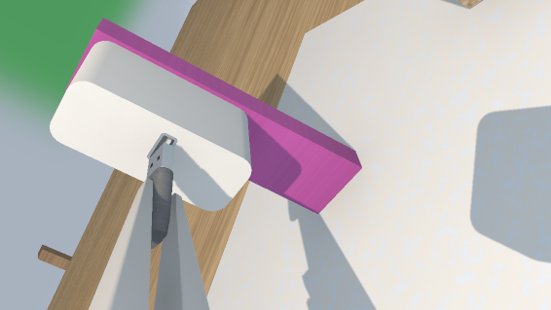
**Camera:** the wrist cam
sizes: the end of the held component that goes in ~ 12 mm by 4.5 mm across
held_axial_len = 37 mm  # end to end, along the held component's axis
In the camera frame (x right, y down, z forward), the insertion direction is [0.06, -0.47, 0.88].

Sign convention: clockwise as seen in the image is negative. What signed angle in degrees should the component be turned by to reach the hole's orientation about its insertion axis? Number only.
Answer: 4
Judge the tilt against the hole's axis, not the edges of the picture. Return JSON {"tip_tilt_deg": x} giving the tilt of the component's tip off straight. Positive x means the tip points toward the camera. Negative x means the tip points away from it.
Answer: {"tip_tilt_deg": 12}
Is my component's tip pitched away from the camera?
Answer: No.
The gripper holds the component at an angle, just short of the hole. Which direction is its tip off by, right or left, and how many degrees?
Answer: Left, 4 degrees
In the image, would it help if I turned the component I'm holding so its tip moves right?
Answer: Yes
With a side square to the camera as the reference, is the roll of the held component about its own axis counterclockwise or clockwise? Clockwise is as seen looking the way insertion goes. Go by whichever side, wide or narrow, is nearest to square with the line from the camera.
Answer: clockwise
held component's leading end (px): (161, 152)
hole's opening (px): (162, 148)
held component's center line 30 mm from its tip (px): (153, 220)
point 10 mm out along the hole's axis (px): (158, 164)
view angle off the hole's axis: 37°
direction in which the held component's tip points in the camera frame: [0.03, -0.65, 0.76]
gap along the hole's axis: 0.3 cm
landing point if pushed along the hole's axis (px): (162, 148)
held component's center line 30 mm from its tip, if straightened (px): (150, 207)
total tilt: 13°
